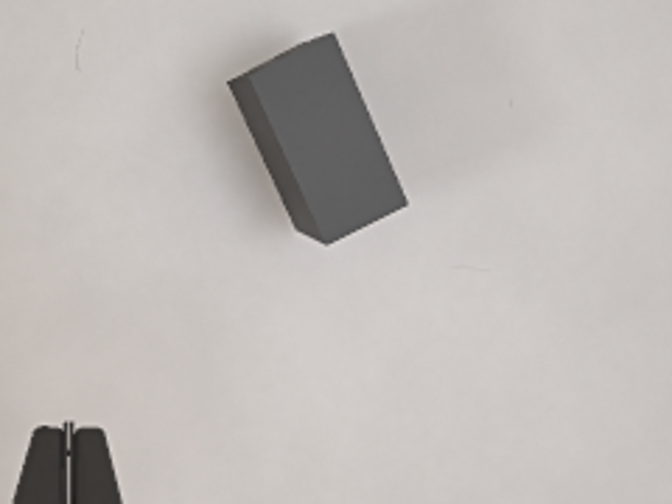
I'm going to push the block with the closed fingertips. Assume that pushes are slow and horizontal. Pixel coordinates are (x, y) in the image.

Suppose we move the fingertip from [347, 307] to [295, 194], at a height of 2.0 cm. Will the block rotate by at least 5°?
Yes
